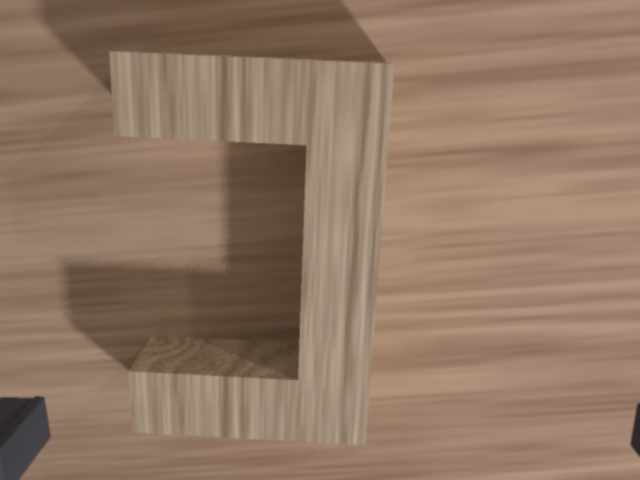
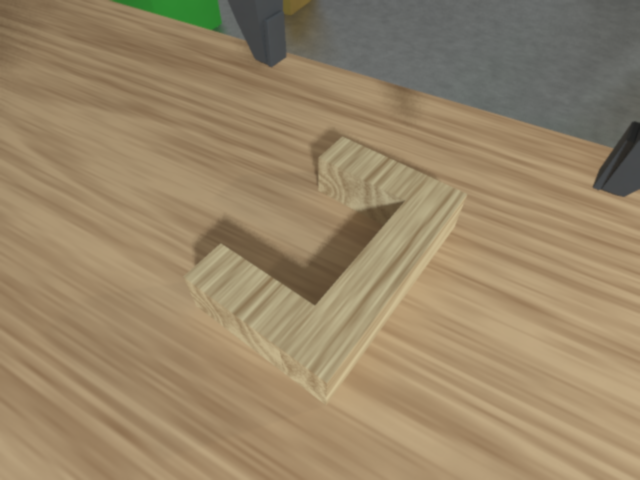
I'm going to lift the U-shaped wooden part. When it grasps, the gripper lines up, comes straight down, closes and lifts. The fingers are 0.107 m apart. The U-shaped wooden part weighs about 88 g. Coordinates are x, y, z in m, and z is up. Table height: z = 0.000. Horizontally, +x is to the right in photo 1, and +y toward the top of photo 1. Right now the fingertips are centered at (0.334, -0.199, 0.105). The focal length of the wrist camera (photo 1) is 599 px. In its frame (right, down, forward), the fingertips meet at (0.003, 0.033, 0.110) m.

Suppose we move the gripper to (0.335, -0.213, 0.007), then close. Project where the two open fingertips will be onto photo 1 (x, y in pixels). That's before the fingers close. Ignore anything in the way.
(185, 288) and (494, 290)

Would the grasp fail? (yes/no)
no

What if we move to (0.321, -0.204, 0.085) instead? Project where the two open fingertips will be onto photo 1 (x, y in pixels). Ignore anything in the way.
(36, 382) and (527, 387)

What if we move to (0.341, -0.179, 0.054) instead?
(156, 231) and (578, 233)

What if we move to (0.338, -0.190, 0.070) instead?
(126, 299) and (585, 302)
